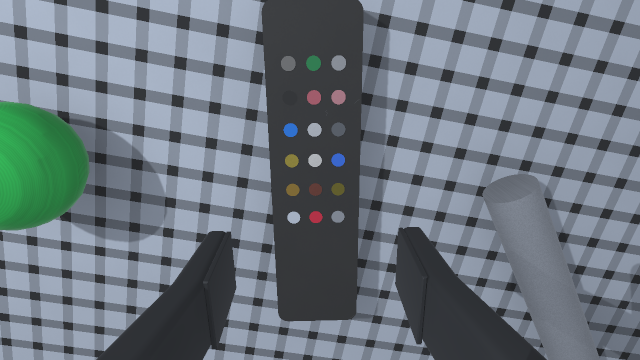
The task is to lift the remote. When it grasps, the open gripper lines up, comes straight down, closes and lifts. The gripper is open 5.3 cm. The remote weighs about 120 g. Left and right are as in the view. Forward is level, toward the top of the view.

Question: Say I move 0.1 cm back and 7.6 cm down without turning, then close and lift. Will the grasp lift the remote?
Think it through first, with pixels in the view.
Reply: Open fingertips: [262, 184] and [364, 182]
Their height above the table: 2.3 cm
Way in: clear.
Between the pads: nothing. They close 0.4 cm short of it.
Answer: No.

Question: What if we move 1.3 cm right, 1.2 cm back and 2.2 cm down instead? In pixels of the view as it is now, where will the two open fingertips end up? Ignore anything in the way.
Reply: [280, 256] and [415, 253]

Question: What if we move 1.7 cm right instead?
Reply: [286, 259] and [447, 255]

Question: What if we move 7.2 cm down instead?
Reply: [261, 185] and [366, 183]

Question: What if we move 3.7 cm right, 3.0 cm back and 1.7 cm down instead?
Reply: [341, 302] and [474, 299]

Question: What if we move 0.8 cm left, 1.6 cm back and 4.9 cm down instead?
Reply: [240, 235] and [354, 232]

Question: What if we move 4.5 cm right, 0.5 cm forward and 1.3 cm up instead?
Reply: [379, 267] and [559, 263]

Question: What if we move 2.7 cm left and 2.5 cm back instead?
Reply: [161, 325] and [314, 321]

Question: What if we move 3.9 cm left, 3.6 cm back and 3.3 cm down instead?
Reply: [163, 294] and [285, 291]
